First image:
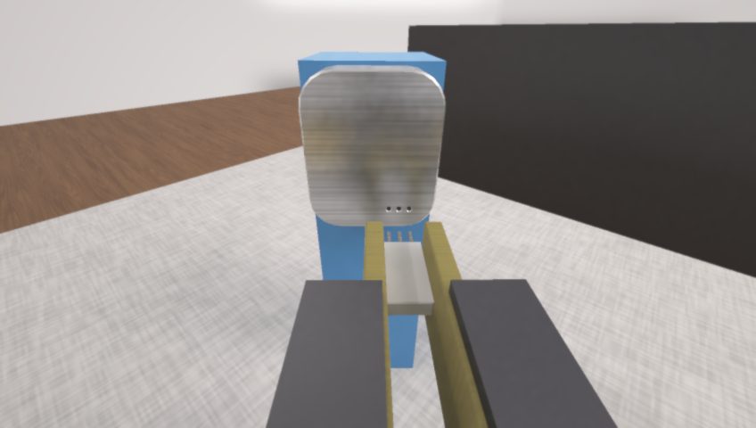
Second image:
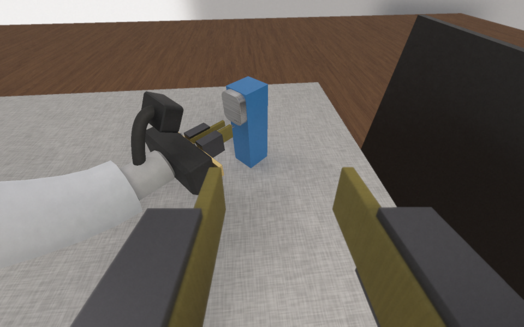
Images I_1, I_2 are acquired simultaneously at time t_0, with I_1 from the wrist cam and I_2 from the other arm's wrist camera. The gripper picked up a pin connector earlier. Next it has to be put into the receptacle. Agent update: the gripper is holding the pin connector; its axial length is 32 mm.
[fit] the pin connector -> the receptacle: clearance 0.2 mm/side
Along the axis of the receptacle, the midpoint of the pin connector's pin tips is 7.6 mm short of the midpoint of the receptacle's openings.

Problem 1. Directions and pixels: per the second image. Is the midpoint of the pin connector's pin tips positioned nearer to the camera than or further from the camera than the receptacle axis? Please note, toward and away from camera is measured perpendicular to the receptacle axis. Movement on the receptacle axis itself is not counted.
Further
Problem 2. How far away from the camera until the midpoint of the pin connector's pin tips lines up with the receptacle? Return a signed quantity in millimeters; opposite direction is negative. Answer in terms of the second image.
-3.3
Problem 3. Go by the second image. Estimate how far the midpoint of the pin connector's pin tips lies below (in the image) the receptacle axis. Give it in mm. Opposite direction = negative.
3.4
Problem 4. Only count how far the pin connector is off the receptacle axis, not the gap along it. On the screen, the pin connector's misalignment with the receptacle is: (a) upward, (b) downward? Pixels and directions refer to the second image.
(b) downward
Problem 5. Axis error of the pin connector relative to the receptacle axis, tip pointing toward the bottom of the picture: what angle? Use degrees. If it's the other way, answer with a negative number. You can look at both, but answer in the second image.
0
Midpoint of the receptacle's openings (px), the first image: (398, 209)
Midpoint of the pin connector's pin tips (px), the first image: (399, 233)
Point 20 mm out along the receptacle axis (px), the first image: (404, 244)
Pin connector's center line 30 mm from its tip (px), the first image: (408, 302)
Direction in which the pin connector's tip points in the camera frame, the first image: [-0.01, -0.51, 0.86]
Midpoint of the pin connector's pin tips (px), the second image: (233, 125)
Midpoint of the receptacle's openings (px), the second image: (236, 121)
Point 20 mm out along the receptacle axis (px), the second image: (226, 126)
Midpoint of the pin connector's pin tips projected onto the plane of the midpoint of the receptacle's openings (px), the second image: (236, 123)
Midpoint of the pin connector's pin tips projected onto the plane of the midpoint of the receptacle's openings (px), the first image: (397, 220)
